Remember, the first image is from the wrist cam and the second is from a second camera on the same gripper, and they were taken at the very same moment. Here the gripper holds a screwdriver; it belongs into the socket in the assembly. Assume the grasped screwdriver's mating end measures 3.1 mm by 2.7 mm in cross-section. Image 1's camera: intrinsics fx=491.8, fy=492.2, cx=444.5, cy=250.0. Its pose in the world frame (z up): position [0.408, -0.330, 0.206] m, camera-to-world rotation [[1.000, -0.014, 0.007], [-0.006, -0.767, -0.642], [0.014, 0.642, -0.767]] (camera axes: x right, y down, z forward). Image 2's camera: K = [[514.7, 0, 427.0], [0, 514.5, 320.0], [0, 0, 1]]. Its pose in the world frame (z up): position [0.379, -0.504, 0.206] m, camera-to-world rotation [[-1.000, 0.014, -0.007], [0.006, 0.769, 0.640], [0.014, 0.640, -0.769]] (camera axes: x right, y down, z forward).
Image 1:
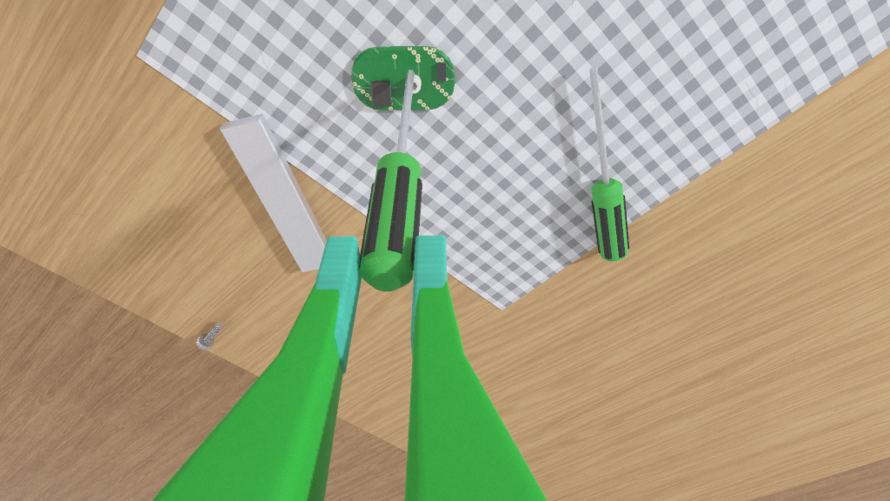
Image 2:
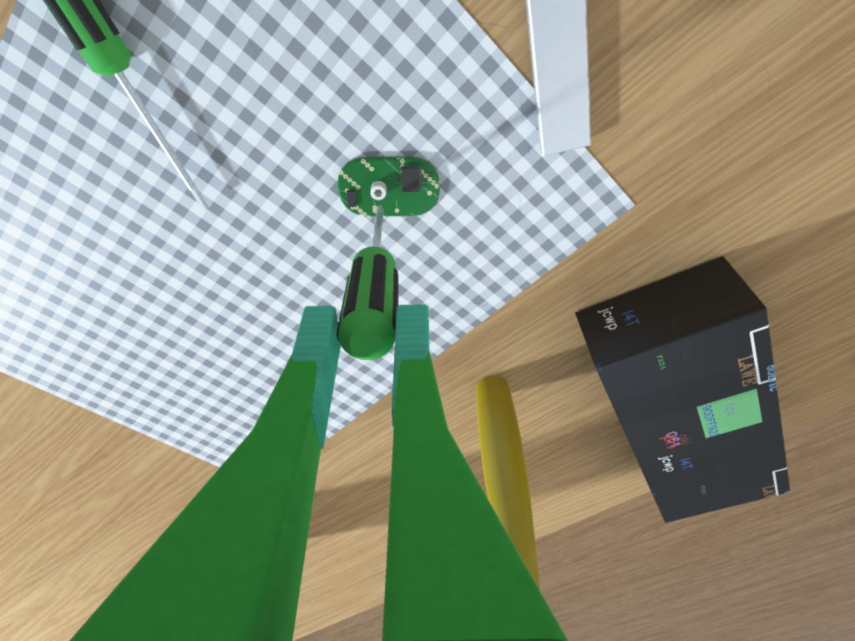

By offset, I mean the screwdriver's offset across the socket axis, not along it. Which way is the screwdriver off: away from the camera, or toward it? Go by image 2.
away

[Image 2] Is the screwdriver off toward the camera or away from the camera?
away from the camera

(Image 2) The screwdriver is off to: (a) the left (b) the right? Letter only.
b

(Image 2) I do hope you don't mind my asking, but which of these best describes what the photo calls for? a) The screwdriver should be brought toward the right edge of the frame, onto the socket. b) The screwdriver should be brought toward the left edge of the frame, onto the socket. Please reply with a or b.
b

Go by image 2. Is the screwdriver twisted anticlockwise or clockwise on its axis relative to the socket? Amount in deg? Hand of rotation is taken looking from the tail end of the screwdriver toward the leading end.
Unclear from this view: probably between 23 degrees clockwise and 9 degrees anticlockwise. A closer look or another angle would help.

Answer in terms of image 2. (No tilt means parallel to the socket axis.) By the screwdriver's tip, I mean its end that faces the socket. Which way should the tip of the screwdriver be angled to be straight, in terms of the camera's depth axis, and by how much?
Toward the camera, 10°
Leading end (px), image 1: (410, 72)
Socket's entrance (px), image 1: (412, 86)
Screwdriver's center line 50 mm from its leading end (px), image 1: (401, 151)
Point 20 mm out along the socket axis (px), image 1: (411, 106)
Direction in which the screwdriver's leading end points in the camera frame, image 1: [0.02, -0.76, 0.65]
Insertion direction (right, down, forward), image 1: [-0.01, -0.64, 0.77]
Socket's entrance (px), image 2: (378, 193)
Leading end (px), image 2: (380, 208)
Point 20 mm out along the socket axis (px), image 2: (375, 216)
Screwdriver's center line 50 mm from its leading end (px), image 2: (375, 255)
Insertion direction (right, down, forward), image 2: [-0.01, -0.64, 0.77]
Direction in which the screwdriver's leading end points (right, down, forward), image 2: [-0.05, -0.50, 0.86]
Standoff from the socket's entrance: 1.5 mm
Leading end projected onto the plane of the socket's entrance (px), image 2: (380, 206)
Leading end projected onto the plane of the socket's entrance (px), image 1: (410, 71)
